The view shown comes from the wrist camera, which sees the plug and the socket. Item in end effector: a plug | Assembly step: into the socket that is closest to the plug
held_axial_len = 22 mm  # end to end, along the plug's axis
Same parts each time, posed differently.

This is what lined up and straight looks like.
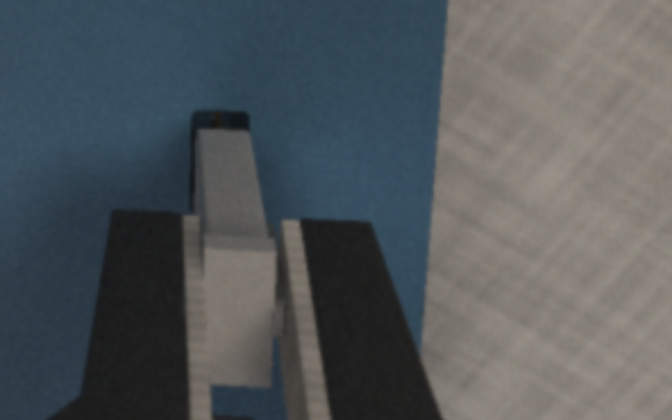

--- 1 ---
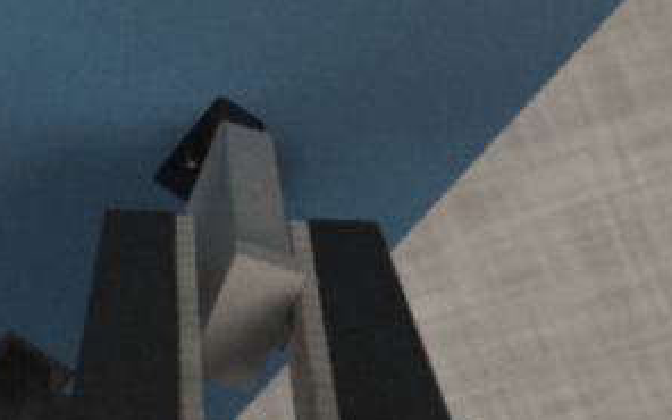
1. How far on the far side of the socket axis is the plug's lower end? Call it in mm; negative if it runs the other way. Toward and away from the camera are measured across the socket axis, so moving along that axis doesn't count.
+1.5
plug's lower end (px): [227, 172]
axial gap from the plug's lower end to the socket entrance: 1.8 mm

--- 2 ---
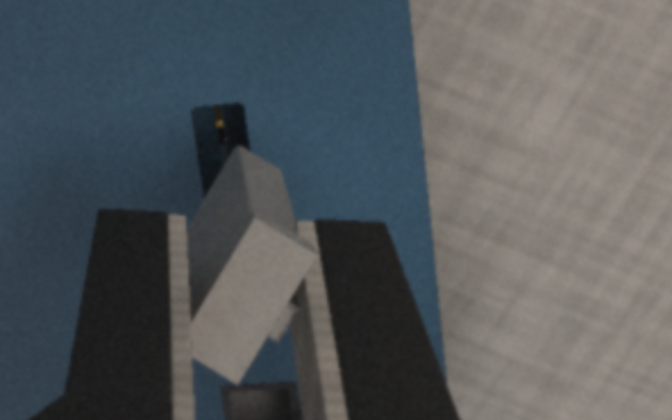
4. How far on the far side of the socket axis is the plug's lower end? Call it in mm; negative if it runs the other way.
-2.0
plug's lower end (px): [231, 204]
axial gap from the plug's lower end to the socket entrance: 13.1 mm

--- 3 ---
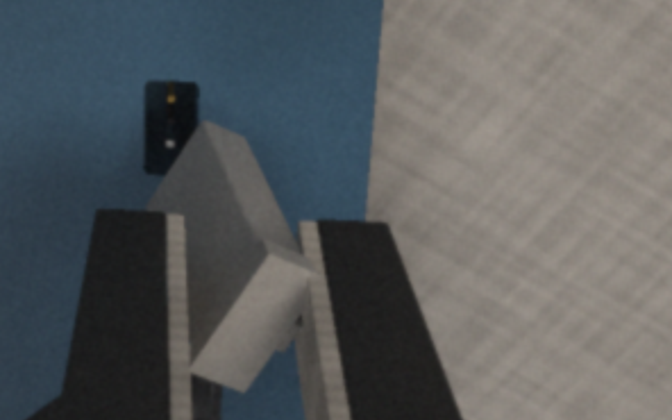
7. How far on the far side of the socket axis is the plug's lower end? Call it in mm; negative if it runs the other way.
-2.1
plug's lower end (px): [194, 172]
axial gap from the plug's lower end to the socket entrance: 10.8 mm

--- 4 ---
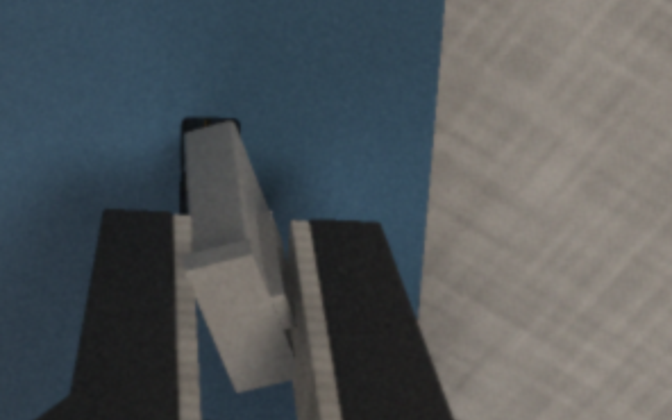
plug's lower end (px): [226, 172]
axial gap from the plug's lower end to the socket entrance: 0.4 mm

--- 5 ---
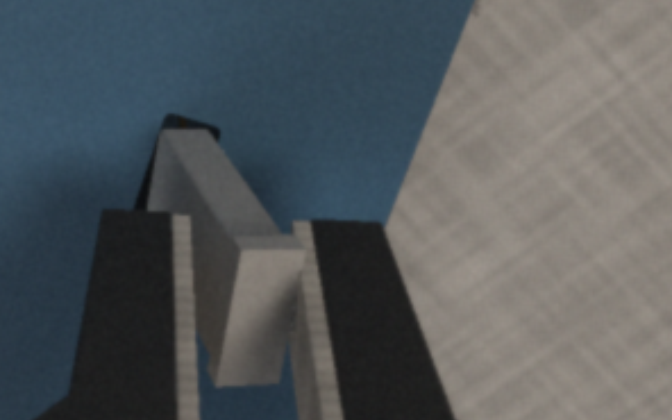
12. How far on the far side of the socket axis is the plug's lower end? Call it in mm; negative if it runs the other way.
+0.3
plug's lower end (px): [175, 179]
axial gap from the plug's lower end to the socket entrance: 1.0 mm

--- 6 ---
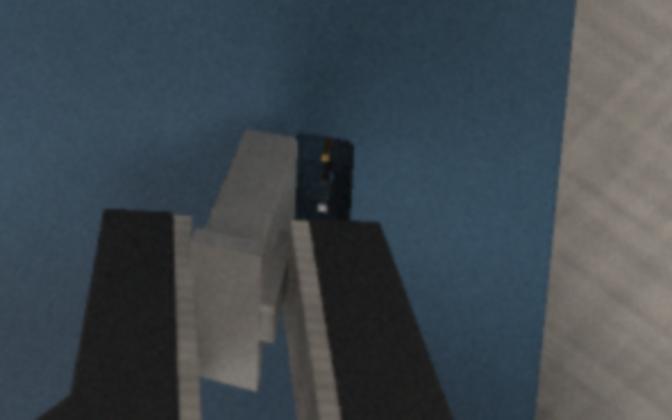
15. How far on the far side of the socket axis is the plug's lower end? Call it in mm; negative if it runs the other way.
-1.8
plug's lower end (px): [269, 183]
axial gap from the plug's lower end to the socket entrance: 5.5 mm

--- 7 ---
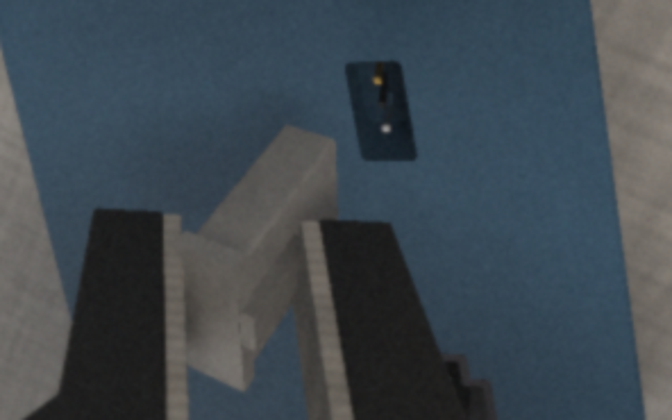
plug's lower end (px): [312, 179]
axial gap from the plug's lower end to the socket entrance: 15.5 mm
